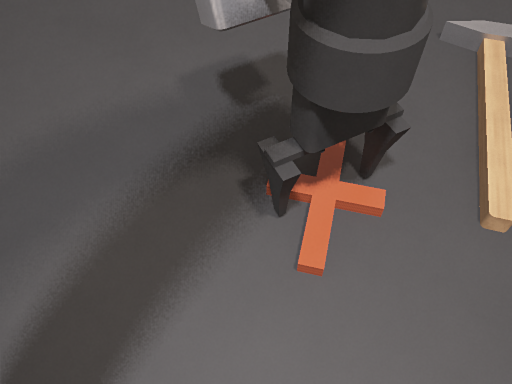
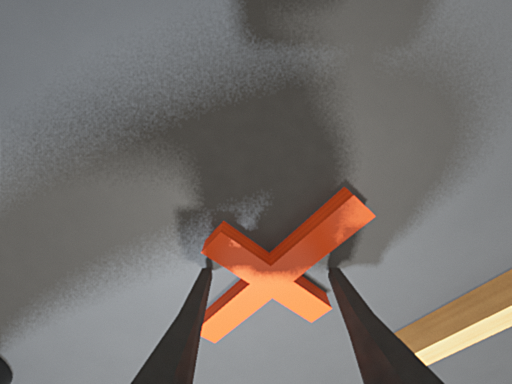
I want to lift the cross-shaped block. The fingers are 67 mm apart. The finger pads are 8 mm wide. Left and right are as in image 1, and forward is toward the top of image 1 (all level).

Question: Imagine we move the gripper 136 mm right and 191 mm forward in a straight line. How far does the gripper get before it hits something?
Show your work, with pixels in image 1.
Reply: Path of the gripper's tip: (323, 192) to (447, 31)
Height above the table: 4 mm to 4 mm
After 10 mm, a finger hits the cross-shaped block at (288, 190).
Answer: About 10 mm
